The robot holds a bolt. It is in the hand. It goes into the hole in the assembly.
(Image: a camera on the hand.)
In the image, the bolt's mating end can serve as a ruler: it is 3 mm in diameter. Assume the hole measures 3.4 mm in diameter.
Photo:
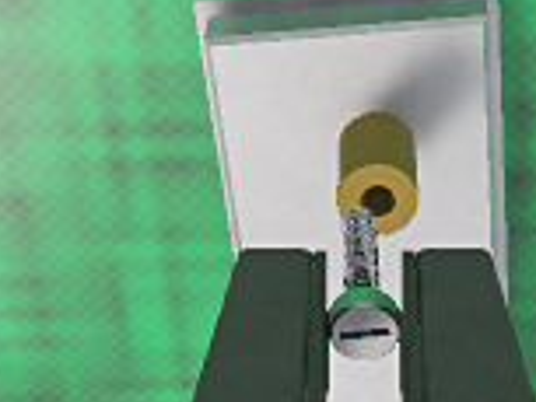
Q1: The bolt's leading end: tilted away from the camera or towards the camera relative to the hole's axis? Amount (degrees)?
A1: 1° towards
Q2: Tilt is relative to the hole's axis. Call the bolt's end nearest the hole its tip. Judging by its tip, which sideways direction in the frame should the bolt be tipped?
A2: Right
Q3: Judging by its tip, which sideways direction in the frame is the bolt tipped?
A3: Left
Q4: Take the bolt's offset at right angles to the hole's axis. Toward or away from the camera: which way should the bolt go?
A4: Away from the camera
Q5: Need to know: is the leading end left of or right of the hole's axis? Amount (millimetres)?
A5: 1.7 mm left
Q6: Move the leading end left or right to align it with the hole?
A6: Right
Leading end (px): (358, 221)
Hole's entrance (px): (377, 201)
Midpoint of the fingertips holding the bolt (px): (364, 308)
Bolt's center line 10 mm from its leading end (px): (362, 285)
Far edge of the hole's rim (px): (377, 216)
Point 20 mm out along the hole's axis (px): (379, 320)
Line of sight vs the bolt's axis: 31°
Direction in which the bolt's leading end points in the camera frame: [-0.03, -0.60, 0.80]
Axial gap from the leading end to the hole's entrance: 9.4 mm
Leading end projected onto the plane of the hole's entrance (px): (359, 170)
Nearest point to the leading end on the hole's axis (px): (378, 253)
